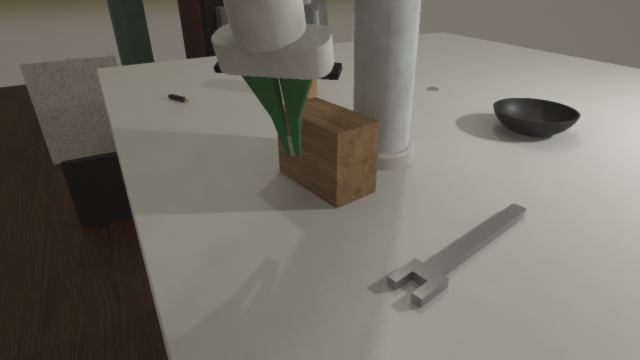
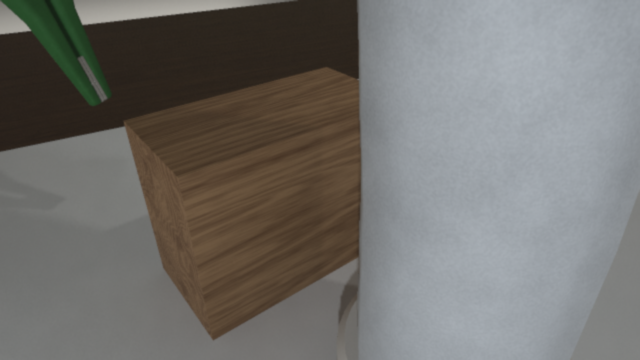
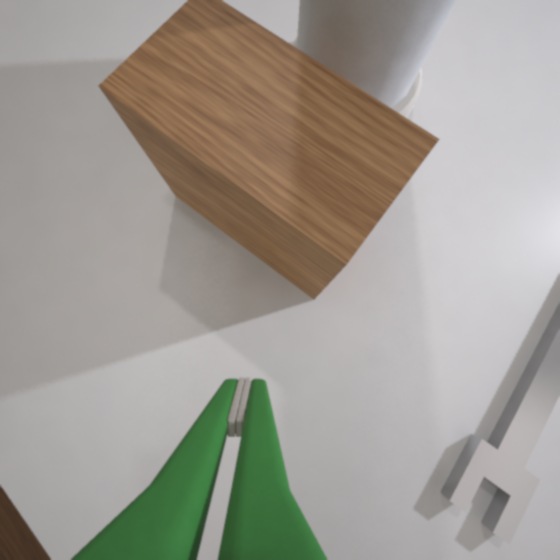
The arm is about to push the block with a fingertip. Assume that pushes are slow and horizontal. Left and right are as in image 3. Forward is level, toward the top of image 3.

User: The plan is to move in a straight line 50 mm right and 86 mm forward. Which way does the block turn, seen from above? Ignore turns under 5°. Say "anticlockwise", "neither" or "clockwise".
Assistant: anticlockwise

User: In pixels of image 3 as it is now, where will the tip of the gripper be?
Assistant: [379, 148]
